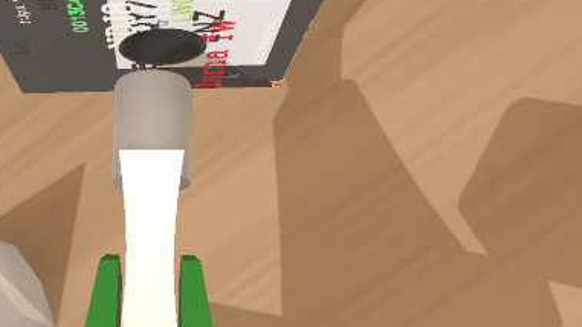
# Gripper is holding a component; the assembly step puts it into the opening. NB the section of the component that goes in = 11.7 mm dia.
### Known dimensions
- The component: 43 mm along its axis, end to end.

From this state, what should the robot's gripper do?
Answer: Swing the component's tail end 2.1 degrees to the right and 2.5 degrees away from the viewer, pivoting on its tip. Move the component 1.6 mm to the right and 1.0 mm away from the viewer. Then slide it straight in.
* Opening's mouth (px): (162, 48)
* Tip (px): (152, 85)
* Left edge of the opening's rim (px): (120, 49)
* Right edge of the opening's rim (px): (204, 46)
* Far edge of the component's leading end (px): (153, 99)
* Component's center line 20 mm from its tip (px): (151, 212)
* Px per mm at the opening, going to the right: 6.4
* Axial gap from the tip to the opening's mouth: 6.4 mm
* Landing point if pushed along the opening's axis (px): (152, 45)
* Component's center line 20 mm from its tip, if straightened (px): (156, 214)
